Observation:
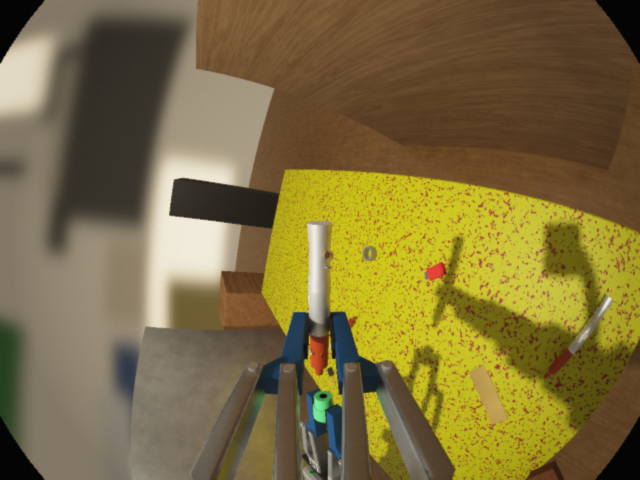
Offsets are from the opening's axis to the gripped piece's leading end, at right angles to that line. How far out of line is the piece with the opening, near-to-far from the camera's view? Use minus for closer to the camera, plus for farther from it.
-3.3 mm

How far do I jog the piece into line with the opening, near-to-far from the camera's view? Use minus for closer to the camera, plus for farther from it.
+3.3 mm

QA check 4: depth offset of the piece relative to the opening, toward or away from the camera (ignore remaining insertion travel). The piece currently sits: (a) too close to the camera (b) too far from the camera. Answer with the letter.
a

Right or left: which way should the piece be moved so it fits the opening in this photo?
right

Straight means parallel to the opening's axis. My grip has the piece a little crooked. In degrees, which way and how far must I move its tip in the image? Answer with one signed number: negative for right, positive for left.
-2°

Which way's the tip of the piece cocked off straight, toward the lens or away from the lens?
Away

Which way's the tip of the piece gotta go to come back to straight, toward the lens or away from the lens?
Toward
